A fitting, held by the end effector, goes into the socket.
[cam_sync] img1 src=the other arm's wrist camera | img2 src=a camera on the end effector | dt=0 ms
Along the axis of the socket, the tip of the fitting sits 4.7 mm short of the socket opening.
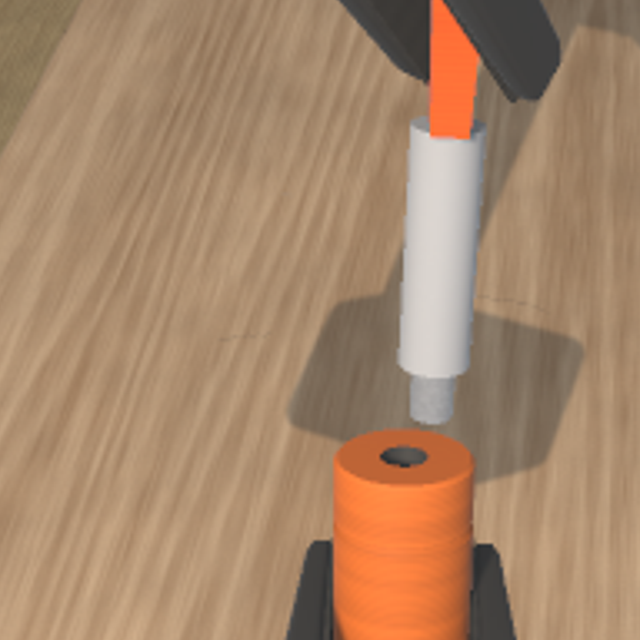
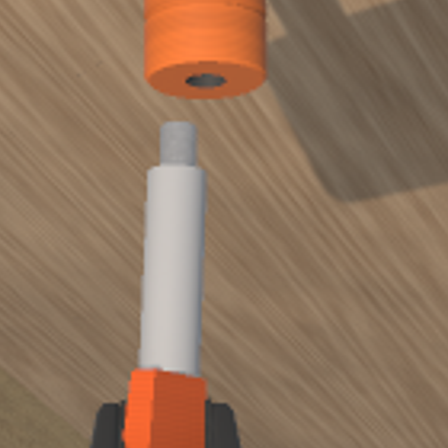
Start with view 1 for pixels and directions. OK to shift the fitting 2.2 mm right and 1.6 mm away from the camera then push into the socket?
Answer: No. That move goes the wrong way. Move the fitting 2.2 mm left and 1.6 mm away from the camera. Then slide it straight in.
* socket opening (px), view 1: [404, 456]
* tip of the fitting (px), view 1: [430, 415]
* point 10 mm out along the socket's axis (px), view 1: [405, 349]
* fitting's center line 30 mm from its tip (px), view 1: [452, 61]
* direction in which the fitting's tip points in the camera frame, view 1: [-0.04, 0.90, 0.44]
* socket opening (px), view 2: [206, 81]
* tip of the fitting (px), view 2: [179, 126]
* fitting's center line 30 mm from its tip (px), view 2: [167, 425]
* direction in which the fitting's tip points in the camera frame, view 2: [0.04, -0.98, 0.17]
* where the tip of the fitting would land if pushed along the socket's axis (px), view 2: [178, 81]
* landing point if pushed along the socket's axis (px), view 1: [429, 464]
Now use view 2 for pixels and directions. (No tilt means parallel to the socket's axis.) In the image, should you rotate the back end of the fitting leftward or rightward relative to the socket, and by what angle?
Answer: Rightward, 3°
